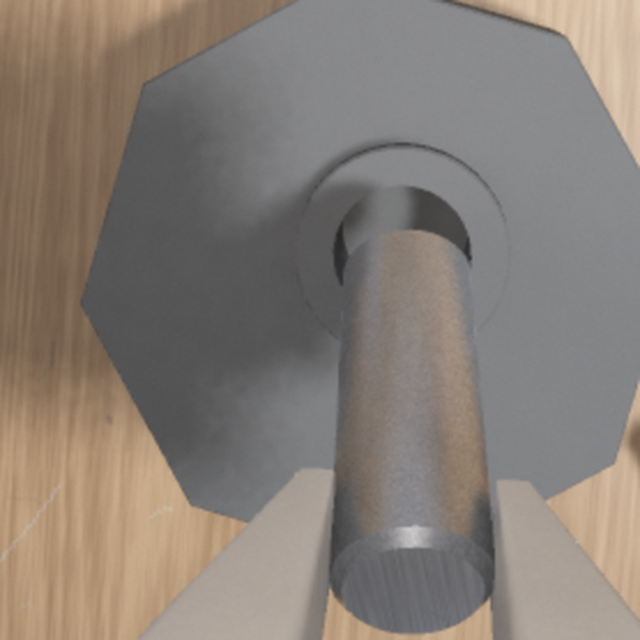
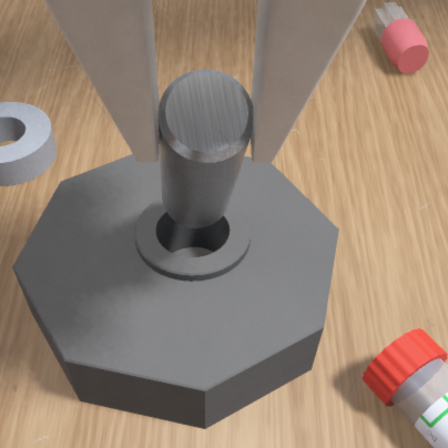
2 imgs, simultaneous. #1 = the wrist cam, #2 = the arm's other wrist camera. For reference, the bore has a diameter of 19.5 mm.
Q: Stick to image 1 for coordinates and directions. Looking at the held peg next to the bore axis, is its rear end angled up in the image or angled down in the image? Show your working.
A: Tip at (407,271)
30 mm back along its center line: (410,466)
If it were straight, that would be at (400,343)
The difference has a component of 135.5 px down in the image
At about 9.22 px/mm, that's 135.5 / 9.22 = 14.7 mm
Its rear end leans asin(14.7 / 30) = 29° that way, so its tip points up in the image
=> down

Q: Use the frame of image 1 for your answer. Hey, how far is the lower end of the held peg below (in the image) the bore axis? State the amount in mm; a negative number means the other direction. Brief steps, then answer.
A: Tip at (407,271), bore at (402,254)
Gap along the axis ≈ 11.0 mm
Pushed straight in, it lands at (409,251)
Its miss has a component of 3.4 px up in the image
Scale that way ≈ 7.11 px/mm
Offset = 3.4 / 7.11 = 0.5 mm
=> -0.5
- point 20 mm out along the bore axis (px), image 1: (397,293)
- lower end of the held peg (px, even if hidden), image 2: (195,196)
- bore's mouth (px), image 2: (192,229)
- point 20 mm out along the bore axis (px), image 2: (191,168)
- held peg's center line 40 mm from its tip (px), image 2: (205,124)
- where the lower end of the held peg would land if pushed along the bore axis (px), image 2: (196,228)

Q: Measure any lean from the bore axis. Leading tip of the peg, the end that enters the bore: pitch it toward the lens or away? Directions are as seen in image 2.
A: Toward the lens

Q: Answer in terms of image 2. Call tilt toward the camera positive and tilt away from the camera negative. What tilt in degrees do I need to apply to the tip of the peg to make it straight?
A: +29°

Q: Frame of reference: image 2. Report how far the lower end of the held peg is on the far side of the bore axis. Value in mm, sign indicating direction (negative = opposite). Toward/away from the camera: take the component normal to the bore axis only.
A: 0.5
